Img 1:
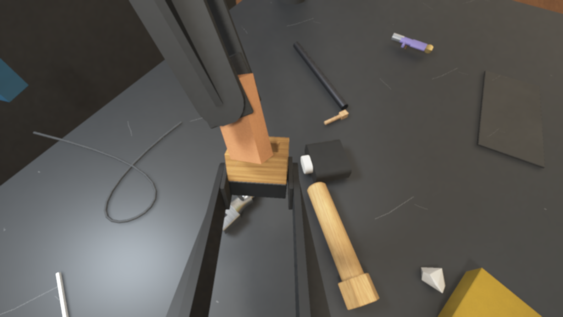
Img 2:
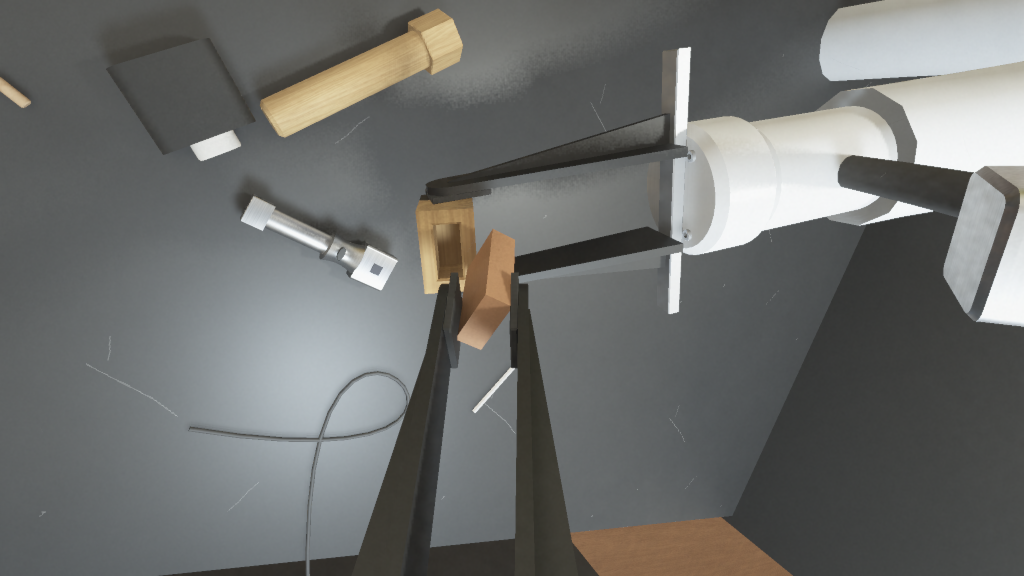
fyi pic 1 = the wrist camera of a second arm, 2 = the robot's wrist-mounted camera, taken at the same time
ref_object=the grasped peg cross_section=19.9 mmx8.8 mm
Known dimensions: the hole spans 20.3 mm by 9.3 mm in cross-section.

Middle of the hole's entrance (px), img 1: (258, 145)
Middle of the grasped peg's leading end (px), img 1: (251, 157)
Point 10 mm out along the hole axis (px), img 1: (257, 128)
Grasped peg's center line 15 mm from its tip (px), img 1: (242, 127)
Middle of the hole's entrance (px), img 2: (448, 252)
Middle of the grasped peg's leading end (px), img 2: (490, 255)
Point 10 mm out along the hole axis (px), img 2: (447, 262)
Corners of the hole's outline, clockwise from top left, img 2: (432, 225), (459, 224), (463, 277), (438, 279)
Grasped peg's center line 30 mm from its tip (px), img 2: (484, 308)
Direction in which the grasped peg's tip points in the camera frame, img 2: [0.02, -0.60, 0.80]
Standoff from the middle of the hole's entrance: 3 mm
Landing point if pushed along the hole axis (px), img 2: (489, 252)
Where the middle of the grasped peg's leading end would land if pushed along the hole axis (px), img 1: (251, 161)
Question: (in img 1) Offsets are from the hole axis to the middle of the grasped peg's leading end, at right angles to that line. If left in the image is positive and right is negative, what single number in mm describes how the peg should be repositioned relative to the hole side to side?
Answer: -4 mm
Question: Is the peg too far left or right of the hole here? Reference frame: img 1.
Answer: left
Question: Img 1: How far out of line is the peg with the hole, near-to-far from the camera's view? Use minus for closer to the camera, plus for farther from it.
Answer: -14 mm
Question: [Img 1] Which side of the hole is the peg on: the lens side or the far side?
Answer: the lens side
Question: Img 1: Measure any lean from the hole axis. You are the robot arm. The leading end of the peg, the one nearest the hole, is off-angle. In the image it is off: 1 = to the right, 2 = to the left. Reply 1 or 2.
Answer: 1
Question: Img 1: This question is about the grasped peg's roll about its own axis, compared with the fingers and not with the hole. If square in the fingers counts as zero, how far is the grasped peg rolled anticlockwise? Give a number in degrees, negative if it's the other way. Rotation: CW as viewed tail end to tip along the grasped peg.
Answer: -31
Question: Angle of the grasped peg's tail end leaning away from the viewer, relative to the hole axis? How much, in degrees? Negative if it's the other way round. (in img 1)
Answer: 10
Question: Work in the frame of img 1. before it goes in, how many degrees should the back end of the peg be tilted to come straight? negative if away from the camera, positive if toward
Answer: +10°
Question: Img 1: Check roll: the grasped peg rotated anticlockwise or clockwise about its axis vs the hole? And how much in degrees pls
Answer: Clockwise, 31°
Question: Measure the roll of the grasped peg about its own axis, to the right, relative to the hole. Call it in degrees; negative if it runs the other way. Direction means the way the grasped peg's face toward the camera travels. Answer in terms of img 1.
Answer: -31
